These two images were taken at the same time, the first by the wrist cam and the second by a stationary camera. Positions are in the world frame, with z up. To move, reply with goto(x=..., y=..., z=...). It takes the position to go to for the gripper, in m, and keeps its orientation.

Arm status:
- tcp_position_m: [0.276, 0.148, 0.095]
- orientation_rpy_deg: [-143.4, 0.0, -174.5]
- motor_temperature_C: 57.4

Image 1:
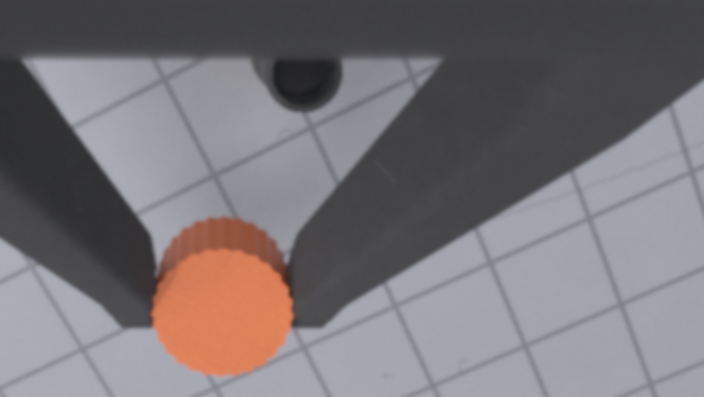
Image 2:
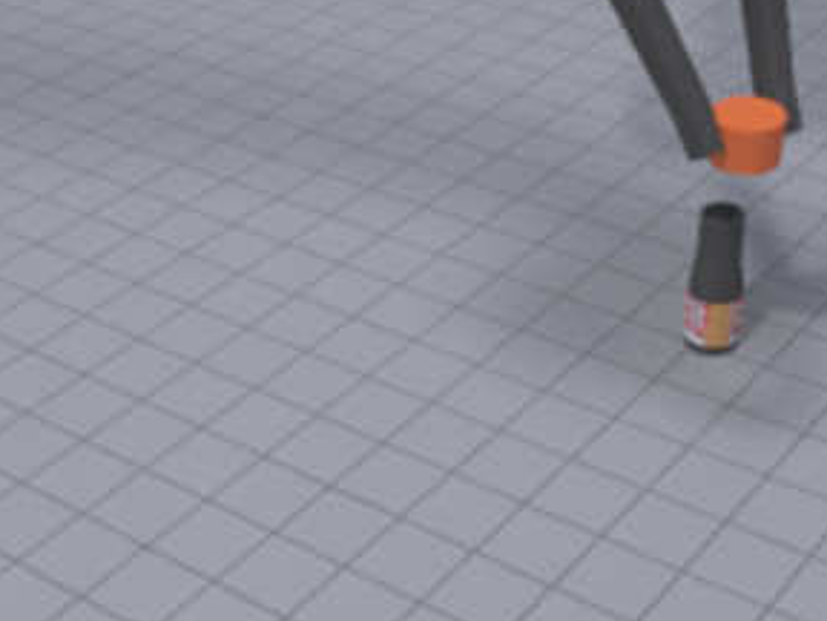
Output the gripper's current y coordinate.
0.148 m
